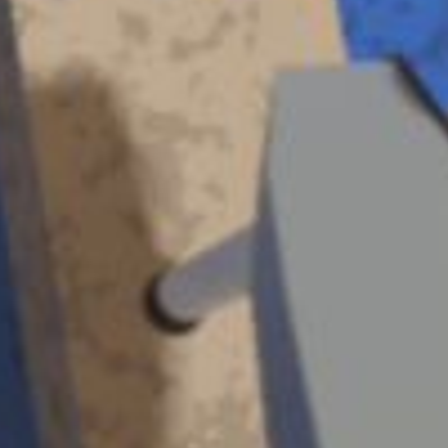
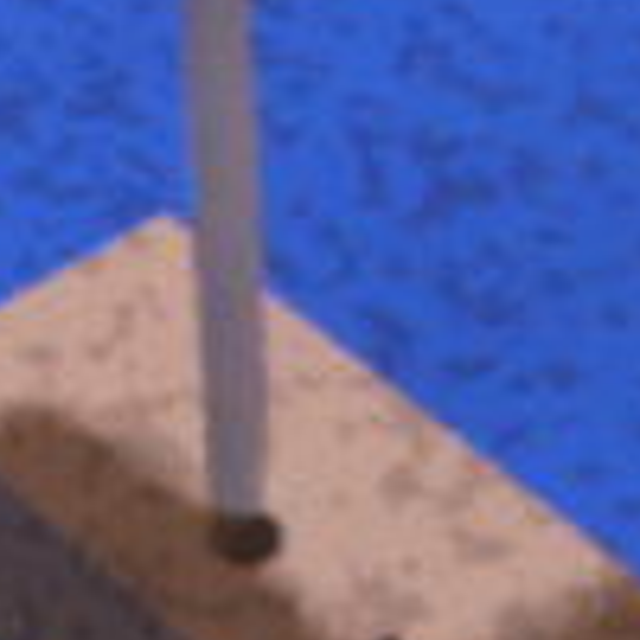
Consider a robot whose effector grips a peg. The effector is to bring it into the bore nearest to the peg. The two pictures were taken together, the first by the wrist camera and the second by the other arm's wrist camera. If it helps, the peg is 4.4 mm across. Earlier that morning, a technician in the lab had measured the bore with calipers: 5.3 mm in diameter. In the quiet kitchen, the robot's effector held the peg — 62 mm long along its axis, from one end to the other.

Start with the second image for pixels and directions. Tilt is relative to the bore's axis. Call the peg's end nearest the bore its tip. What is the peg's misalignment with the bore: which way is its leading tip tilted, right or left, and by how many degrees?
Right, 4 degrees

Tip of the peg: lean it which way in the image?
Left

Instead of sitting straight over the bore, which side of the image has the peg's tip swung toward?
Right

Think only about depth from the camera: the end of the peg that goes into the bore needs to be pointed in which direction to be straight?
Away from the camera

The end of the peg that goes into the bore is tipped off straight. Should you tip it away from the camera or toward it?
away
